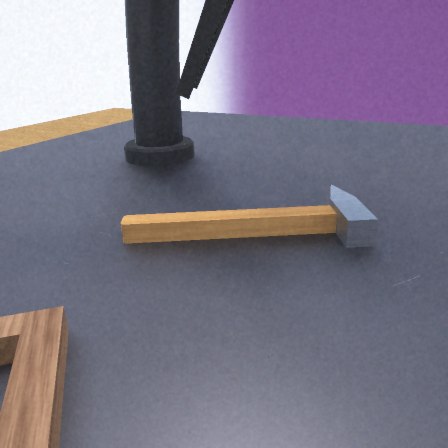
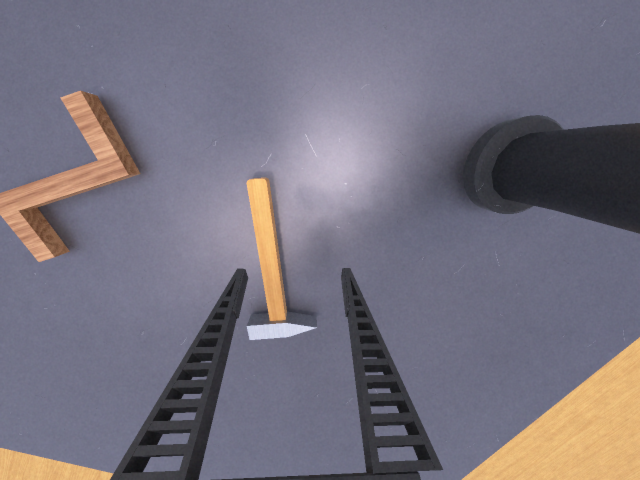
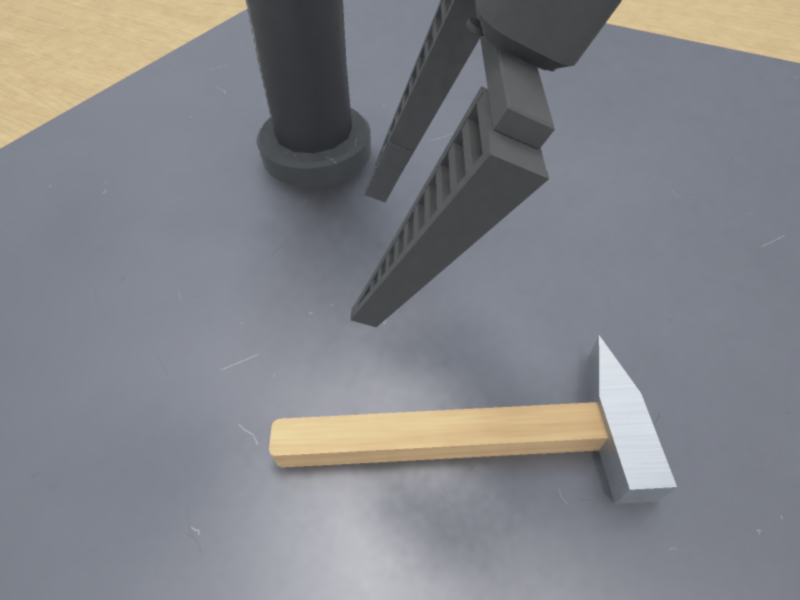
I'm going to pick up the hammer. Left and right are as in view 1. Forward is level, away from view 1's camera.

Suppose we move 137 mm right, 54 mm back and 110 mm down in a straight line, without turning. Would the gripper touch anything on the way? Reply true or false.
true
